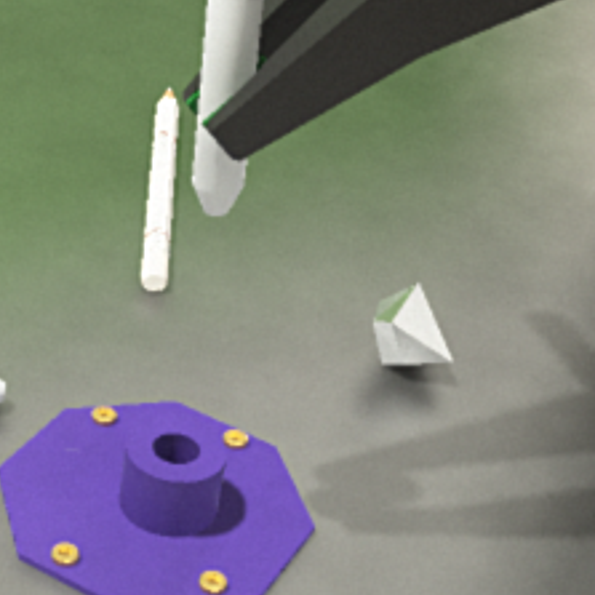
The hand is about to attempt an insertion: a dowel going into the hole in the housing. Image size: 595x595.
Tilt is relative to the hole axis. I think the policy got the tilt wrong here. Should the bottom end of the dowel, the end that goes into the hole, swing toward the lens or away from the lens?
away
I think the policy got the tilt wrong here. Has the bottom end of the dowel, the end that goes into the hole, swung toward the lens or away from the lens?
toward
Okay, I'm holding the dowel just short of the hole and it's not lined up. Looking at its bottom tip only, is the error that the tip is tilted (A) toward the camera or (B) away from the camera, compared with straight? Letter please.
A
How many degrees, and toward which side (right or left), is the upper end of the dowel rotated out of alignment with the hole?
3° to the left
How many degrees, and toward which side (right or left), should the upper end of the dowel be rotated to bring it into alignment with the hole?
3° to the right
